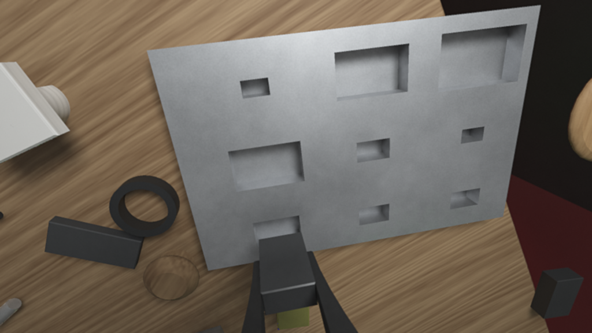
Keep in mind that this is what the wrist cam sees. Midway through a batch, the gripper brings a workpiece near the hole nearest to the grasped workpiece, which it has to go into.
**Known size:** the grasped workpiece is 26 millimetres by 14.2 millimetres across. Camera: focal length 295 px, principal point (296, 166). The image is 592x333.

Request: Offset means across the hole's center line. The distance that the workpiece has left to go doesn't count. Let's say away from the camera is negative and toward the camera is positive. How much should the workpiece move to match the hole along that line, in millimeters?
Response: -1.3 mm
